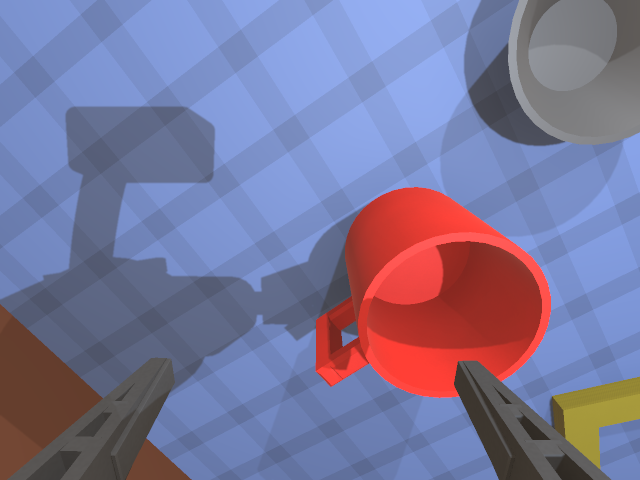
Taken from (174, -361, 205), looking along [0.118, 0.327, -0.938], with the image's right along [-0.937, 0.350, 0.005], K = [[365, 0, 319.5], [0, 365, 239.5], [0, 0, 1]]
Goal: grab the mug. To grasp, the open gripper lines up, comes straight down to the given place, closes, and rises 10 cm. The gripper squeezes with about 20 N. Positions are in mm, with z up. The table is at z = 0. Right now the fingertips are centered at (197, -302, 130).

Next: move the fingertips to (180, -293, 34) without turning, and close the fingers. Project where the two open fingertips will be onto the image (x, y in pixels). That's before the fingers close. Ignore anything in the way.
(283, 242) and (425, 243)

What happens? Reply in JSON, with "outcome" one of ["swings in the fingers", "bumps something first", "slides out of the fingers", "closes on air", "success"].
{"outcome": "success"}

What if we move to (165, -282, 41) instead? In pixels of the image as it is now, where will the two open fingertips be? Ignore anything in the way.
(319, 258) and (464, 260)
